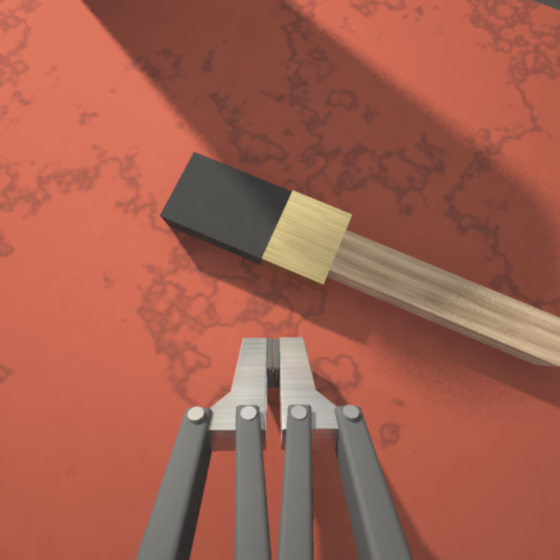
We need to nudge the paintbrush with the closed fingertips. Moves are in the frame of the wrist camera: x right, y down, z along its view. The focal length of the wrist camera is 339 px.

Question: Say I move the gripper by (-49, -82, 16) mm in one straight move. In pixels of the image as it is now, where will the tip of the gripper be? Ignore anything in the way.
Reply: (161, 152)

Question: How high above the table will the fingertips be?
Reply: 7 mm

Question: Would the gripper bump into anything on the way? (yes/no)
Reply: yes

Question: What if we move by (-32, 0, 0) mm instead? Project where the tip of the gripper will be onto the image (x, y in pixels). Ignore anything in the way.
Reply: (191, 347)

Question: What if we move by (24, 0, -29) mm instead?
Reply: (350, 366)

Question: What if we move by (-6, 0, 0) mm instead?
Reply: (259, 347)

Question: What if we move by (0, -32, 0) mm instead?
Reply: (273, 265)
